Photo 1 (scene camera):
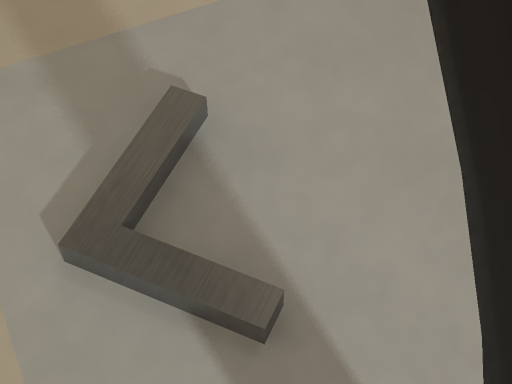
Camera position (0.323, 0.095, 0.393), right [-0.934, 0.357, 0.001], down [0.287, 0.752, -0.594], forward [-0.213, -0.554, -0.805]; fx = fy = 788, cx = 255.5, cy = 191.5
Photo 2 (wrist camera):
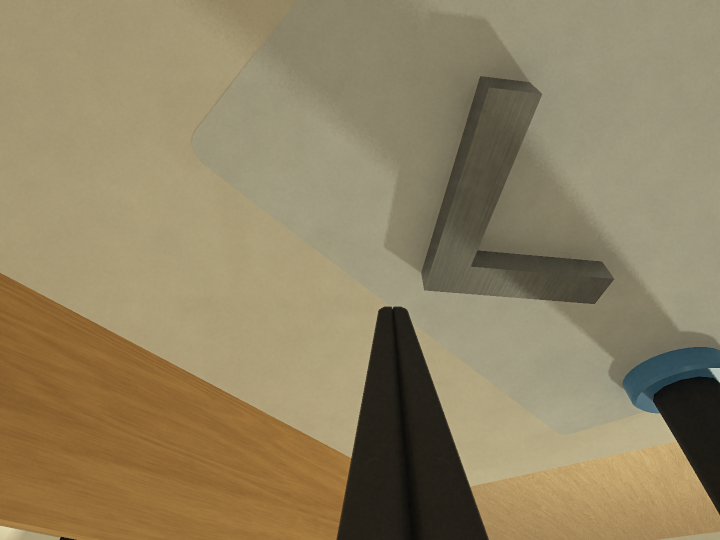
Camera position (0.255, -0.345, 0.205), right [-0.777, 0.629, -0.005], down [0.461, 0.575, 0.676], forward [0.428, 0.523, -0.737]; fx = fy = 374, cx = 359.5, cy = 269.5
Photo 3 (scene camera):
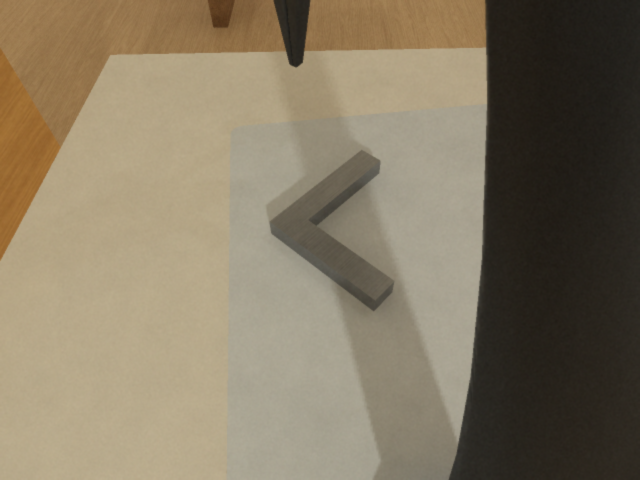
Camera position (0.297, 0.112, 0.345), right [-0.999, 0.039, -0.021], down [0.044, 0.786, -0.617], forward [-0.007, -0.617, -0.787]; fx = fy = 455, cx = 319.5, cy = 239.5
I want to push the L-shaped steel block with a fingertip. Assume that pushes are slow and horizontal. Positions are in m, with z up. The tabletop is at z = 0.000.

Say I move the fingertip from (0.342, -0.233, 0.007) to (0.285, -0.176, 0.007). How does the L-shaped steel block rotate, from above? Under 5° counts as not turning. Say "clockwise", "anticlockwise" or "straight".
straight
